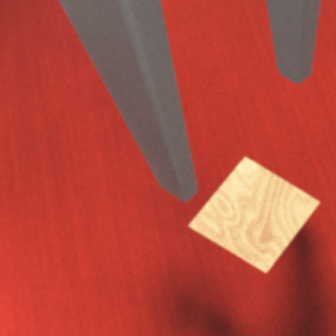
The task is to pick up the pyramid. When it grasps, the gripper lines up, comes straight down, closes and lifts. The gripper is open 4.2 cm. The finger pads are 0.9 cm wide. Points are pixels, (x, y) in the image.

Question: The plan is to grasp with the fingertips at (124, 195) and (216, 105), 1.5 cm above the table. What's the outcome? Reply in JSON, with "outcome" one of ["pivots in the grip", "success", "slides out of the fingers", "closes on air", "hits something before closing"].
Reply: {"outcome": "closes on air"}
